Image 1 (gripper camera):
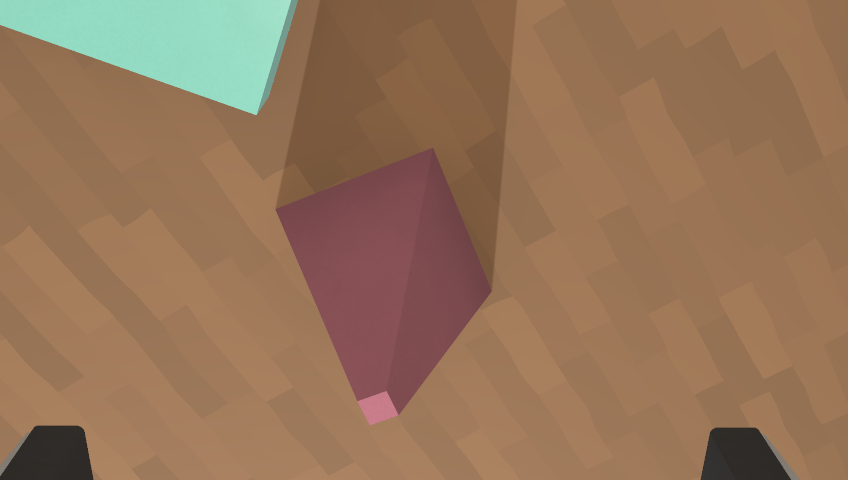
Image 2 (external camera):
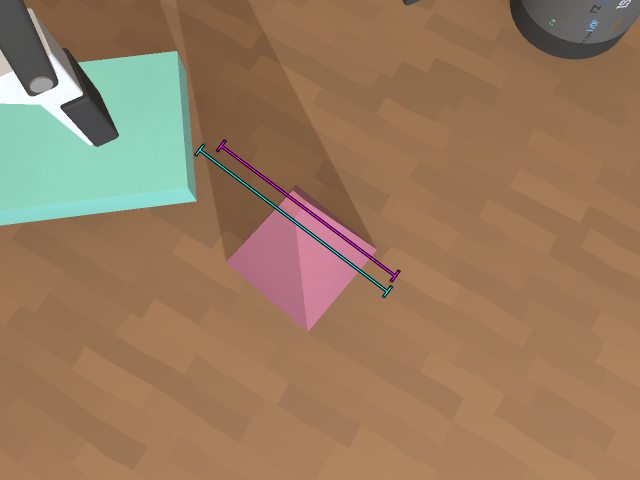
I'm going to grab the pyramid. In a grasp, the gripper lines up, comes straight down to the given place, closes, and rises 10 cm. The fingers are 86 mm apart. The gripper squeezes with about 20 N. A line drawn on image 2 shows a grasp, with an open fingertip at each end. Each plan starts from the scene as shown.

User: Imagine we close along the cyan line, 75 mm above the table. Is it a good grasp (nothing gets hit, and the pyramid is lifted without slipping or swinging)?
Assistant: Yes

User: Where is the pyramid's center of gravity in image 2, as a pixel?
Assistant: (299, 244)

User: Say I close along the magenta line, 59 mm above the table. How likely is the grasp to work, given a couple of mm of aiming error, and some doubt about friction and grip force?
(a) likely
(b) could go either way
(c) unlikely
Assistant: a
